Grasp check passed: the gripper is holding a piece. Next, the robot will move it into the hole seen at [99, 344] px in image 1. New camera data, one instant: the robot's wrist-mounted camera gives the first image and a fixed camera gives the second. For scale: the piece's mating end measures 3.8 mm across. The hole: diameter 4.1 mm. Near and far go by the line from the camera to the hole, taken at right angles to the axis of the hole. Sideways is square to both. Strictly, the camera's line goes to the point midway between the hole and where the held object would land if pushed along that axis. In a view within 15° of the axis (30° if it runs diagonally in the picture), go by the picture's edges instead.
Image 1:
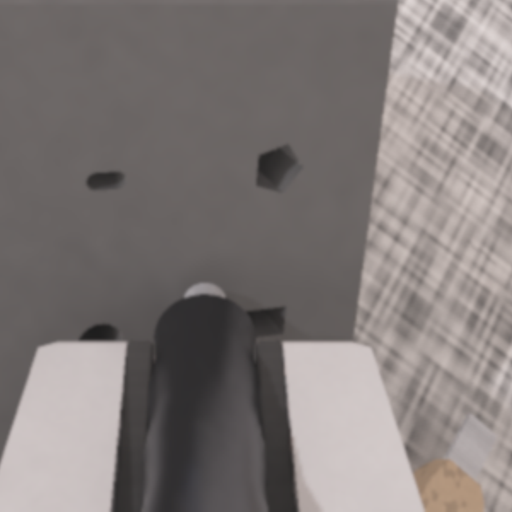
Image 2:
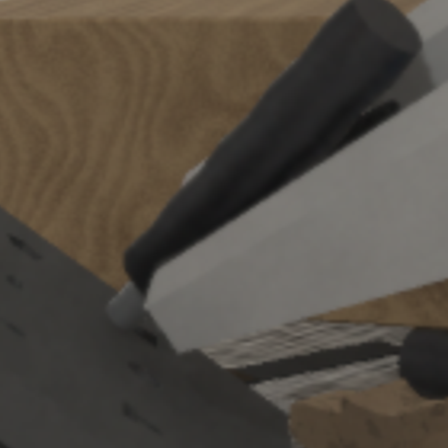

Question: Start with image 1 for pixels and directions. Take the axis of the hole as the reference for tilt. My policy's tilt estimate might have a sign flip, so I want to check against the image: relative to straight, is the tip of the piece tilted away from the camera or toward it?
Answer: The tip is tilted away from the camera.

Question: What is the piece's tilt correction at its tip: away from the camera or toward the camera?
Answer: The tip needs 9° toward the camera.

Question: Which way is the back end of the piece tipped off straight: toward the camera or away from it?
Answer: The back end is tipped toward the camera.

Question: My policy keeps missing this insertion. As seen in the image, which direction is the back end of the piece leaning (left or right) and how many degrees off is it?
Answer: Left, 18 degrees

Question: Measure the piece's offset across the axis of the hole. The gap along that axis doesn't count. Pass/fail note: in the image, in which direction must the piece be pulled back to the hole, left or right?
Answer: Left

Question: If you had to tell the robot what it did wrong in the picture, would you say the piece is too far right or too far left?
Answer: I'd say it's too far right.

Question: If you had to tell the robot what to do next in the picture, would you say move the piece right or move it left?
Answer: I'd say move it left.
